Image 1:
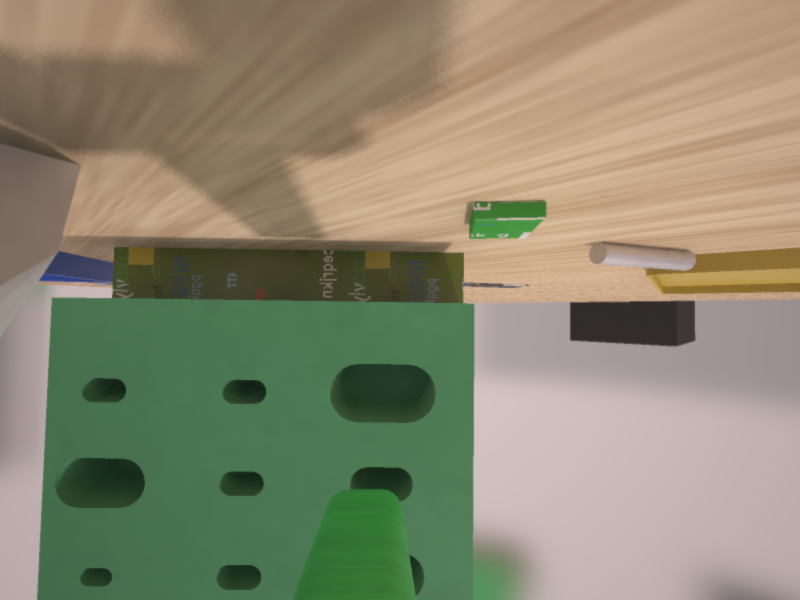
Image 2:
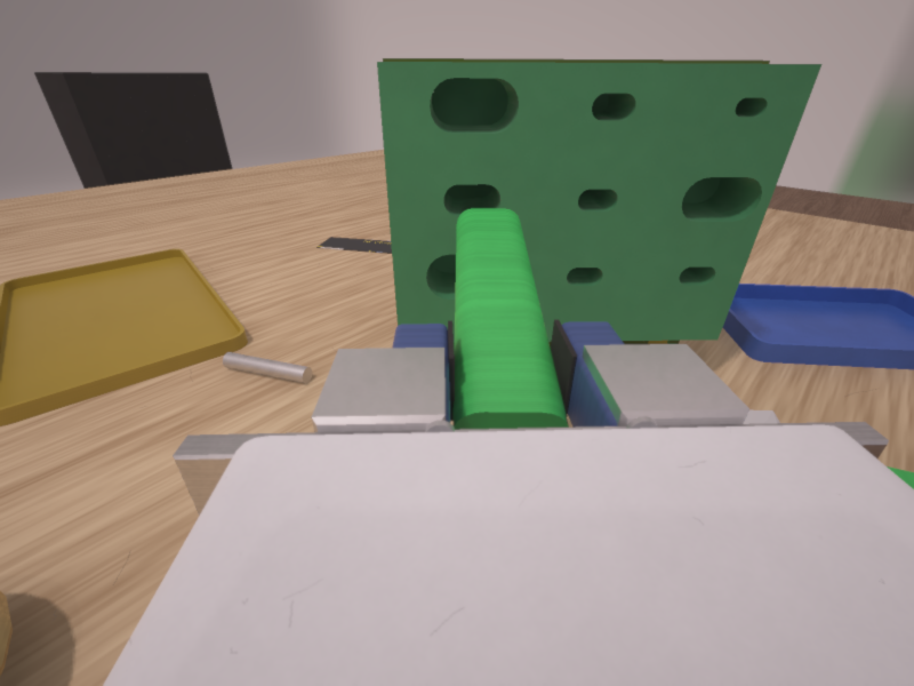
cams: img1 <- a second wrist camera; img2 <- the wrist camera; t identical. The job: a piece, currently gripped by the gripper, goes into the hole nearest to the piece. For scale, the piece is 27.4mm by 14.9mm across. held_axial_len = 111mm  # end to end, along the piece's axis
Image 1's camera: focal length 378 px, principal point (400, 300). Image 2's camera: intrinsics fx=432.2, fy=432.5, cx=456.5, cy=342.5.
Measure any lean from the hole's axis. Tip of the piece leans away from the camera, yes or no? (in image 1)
Yes
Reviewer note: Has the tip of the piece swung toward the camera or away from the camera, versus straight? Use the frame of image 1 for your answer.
The tip has swung 9° away from the camera.
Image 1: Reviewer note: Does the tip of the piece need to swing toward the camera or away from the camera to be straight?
The tip needs to swing 9° toward the camera.
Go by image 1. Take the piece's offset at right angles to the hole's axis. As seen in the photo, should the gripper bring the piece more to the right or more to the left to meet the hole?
It should bring it more to the right.
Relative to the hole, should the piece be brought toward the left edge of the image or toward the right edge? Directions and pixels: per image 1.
It should be brought toward the right edge.
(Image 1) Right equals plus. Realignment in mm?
5.7 mm
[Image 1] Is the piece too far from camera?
No
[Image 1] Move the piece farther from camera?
Yes
